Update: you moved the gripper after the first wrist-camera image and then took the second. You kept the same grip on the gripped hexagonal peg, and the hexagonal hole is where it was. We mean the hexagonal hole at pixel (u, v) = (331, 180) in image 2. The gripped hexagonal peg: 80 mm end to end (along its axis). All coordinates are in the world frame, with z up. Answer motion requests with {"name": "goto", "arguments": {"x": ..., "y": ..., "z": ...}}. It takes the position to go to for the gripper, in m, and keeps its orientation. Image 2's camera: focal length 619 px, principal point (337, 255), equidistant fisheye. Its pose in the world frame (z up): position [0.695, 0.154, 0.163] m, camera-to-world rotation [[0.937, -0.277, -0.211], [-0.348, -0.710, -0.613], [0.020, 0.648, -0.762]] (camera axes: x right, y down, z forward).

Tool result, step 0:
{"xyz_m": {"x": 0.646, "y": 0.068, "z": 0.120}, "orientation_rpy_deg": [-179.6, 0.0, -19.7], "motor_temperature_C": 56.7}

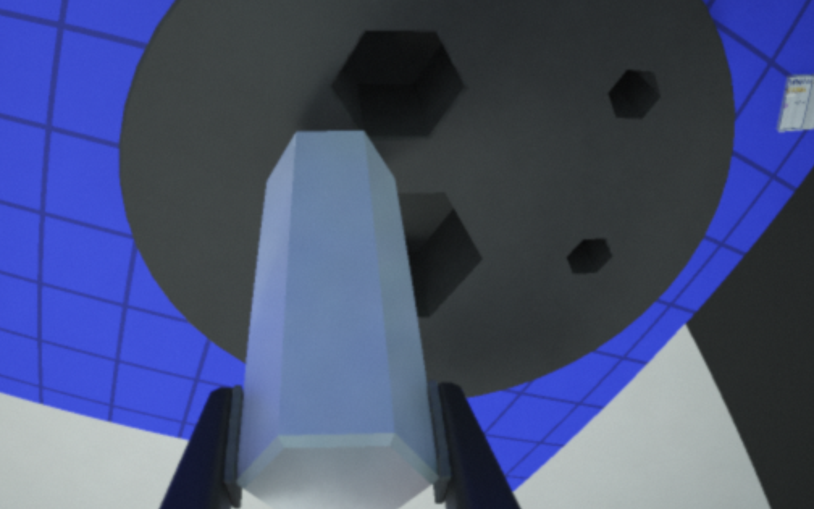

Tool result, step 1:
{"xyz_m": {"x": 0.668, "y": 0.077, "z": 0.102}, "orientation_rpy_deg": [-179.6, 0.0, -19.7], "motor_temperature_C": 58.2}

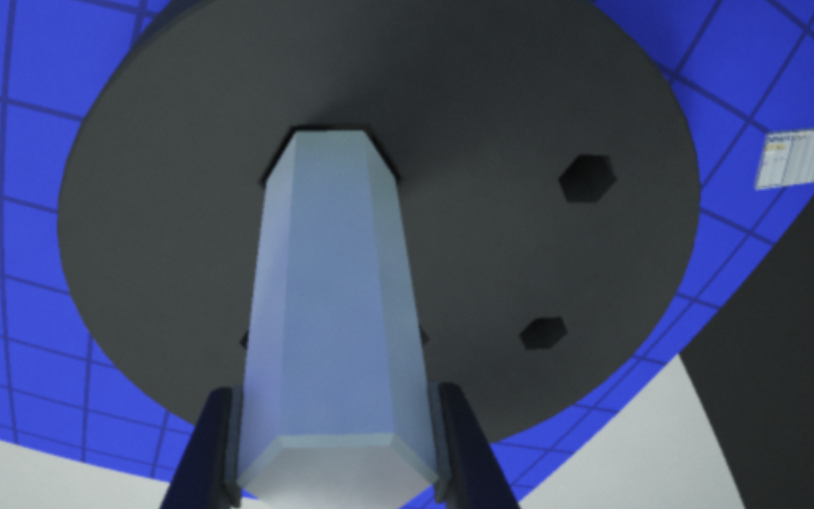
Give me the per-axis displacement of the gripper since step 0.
{"x": 0.022, "y": 0.009, "z": -0.018}
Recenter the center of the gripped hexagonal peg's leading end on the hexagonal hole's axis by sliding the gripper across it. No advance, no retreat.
{"name": "goto", "arguments": {"x": 0.668, "y": 0.076, "z": 0.102}}
